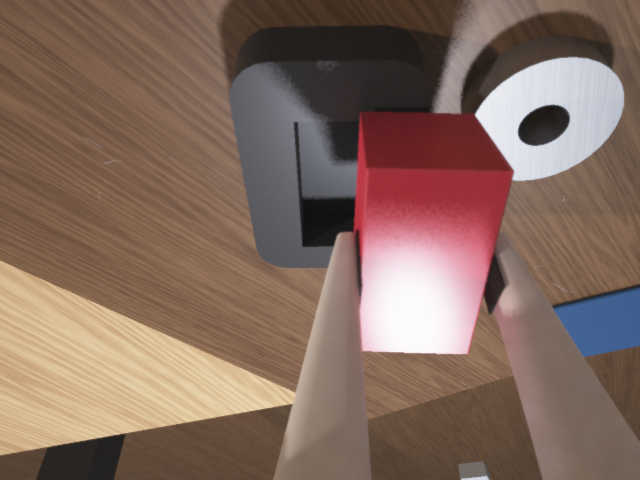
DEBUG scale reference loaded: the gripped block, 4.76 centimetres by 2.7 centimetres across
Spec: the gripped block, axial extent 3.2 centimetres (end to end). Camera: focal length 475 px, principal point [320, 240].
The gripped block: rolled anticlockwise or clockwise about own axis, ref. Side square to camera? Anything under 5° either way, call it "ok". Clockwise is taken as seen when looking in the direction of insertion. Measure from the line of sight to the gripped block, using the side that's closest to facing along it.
clockwise
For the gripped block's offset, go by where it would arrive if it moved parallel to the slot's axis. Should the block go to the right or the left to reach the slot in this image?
The left
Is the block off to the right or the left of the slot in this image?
The right
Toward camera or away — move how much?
3 mm away from the camera.
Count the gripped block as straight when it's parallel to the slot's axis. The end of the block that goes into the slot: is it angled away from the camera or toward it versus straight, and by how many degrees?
Away from the camera, 16°
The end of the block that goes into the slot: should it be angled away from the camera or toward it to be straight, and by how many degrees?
Toward the camera, 16°
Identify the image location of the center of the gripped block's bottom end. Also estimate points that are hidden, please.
[406, 199]
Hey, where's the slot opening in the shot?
[346, 192]
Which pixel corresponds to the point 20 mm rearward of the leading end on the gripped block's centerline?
[416, 241]
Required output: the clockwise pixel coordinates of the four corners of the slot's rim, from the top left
[293, 122], [405, 120], [387, 245], [302, 246]
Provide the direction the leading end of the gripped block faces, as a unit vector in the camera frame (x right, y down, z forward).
[0.04, -0.55, 0.83]
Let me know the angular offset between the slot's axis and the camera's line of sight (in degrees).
43
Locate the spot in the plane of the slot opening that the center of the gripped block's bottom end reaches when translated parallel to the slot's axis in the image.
[402, 176]
